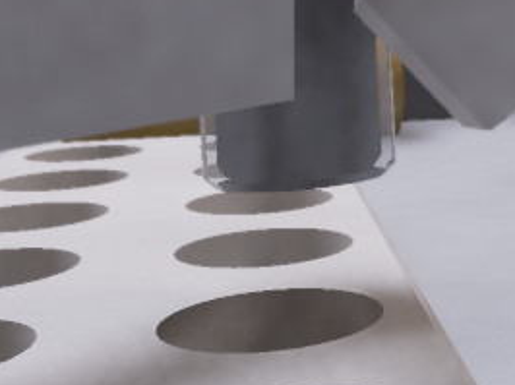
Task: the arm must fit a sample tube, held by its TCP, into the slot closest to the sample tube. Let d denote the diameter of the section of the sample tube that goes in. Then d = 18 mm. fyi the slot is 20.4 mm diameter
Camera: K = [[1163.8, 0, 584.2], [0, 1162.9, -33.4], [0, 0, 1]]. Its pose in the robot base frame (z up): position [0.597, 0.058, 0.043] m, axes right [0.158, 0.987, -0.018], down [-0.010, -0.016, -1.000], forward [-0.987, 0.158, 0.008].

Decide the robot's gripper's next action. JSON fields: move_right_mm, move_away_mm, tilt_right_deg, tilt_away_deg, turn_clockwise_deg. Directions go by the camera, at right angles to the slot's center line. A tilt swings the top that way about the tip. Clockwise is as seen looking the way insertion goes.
{"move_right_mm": -2.9, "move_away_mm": -2.7, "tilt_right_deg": 2, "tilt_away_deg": -2, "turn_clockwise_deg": 0}
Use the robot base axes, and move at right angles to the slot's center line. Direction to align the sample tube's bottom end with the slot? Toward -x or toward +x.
+x
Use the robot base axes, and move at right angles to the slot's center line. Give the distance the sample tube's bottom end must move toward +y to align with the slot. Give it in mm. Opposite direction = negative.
-3
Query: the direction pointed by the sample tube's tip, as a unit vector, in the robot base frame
[0.03, 0.04, -1.00]
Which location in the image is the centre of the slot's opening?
[272, 317]
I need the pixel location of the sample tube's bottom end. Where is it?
[302, 178]
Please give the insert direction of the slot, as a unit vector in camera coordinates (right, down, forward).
[0.02, 1.00, -0.01]
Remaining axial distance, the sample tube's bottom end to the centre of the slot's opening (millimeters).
12 mm
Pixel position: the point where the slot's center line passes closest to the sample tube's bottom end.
[270, 184]
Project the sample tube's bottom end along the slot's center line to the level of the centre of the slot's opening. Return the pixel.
[304, 307]
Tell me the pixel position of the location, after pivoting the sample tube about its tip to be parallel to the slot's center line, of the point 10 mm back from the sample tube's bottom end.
[300, 73]
